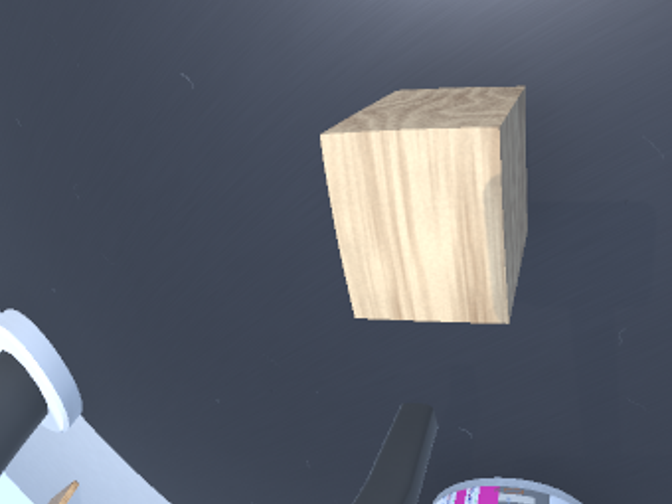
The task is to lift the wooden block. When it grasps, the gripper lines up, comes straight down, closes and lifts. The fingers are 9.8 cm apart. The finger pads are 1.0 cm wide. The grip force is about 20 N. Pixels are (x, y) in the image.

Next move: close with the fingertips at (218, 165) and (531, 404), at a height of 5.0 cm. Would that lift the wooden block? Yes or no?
No
